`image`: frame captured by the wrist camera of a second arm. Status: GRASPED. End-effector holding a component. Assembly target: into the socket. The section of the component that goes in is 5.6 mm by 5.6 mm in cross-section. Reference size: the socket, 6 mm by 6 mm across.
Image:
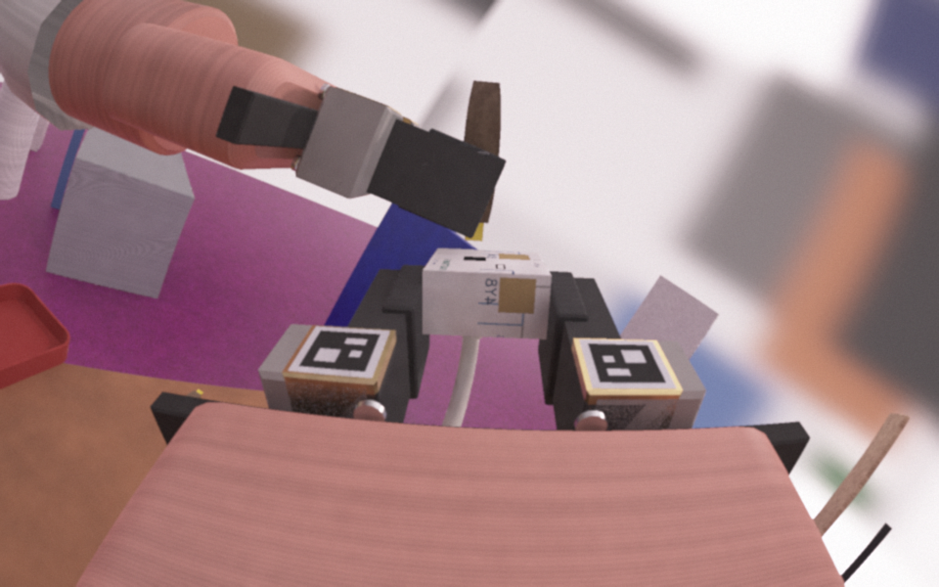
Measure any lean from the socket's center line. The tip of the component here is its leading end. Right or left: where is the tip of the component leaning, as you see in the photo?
left
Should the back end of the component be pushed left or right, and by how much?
Left, 3°
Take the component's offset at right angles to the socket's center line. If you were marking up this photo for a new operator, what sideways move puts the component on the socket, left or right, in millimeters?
Right, 0.6 mm
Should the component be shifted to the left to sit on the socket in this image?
No
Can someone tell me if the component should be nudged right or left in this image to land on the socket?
It should be nudged right.
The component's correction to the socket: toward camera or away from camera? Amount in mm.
Toward camera, 25.3 mm.
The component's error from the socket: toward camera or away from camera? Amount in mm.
Away from camera, 25.3 mm.
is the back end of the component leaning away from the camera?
no
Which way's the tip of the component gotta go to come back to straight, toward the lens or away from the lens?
Toward
